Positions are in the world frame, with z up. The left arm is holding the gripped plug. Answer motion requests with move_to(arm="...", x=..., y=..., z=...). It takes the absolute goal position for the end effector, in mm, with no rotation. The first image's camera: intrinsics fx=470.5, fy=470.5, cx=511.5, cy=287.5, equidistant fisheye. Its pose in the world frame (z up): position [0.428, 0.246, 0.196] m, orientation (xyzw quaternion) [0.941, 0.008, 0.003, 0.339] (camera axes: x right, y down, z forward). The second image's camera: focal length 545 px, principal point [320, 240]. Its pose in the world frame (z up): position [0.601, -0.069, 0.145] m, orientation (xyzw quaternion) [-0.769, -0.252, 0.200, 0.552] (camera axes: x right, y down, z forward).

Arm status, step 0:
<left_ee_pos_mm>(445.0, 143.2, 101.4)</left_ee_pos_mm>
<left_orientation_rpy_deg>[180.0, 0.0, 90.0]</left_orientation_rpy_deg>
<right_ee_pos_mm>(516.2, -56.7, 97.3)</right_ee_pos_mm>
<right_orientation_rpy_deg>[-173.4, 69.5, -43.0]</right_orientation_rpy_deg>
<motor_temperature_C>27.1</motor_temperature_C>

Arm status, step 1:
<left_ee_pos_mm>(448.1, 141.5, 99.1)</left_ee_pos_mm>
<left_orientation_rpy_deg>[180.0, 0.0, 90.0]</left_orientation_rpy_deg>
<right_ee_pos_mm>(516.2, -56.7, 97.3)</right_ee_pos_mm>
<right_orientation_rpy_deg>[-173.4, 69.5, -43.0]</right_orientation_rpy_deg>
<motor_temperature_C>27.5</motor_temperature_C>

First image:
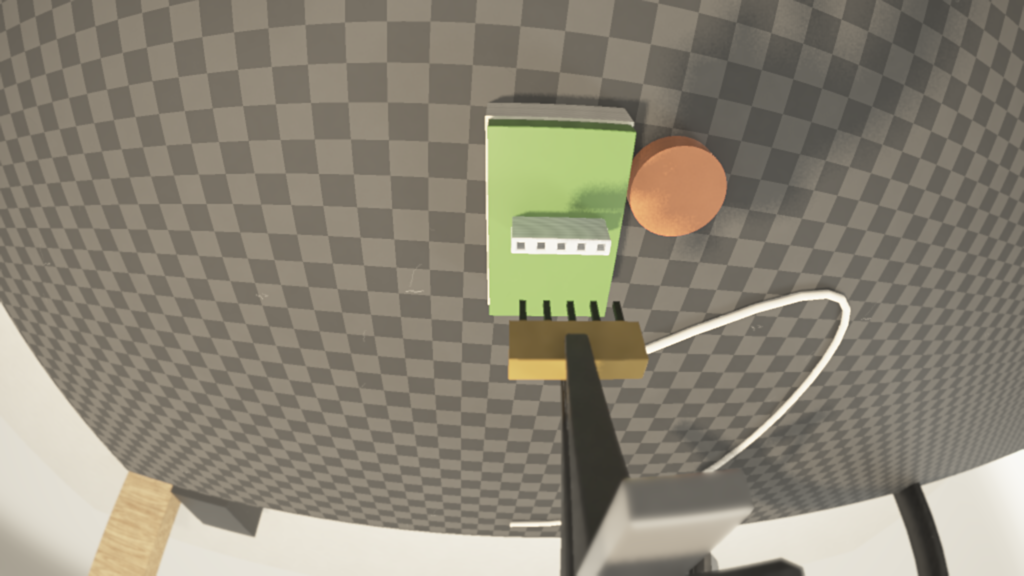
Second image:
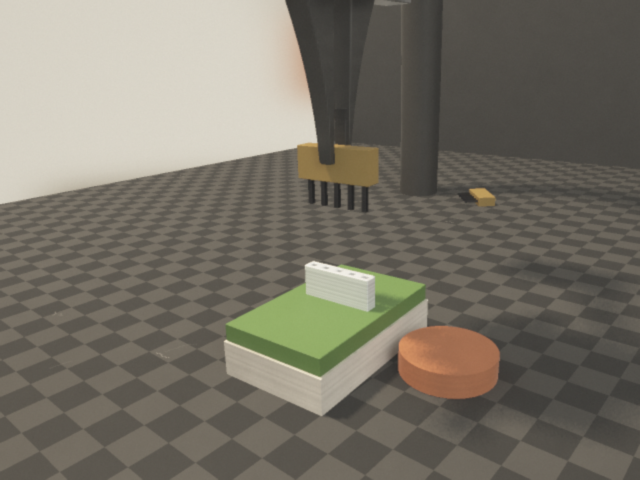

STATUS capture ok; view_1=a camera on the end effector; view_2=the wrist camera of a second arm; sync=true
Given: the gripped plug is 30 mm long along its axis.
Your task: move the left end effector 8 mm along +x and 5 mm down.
move_to(arm="left", x=456.1, y=141.5, z=94.1)
